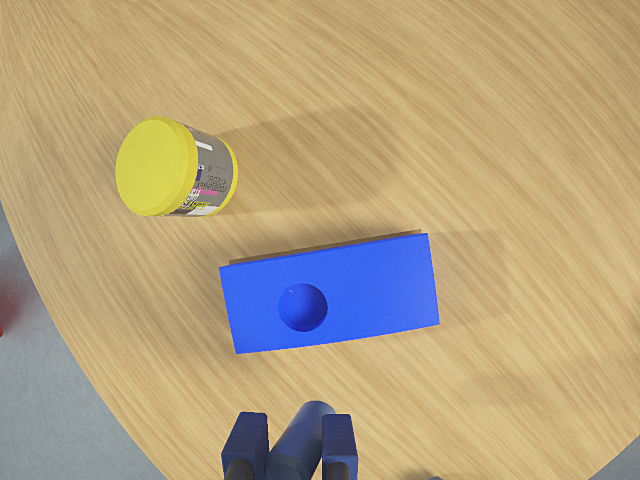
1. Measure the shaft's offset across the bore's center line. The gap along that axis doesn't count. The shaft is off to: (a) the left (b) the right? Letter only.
b
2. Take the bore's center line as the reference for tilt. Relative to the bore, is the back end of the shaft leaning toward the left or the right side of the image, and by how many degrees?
Toward the left side, 10 degrees
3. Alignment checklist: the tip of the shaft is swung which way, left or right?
right
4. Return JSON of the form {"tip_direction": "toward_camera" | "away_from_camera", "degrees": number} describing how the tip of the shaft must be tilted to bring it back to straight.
{"tip_direction": "away_from_camera", "degrees": 5}
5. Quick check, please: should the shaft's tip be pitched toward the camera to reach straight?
No
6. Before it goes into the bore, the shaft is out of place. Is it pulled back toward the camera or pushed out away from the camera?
Pushed out
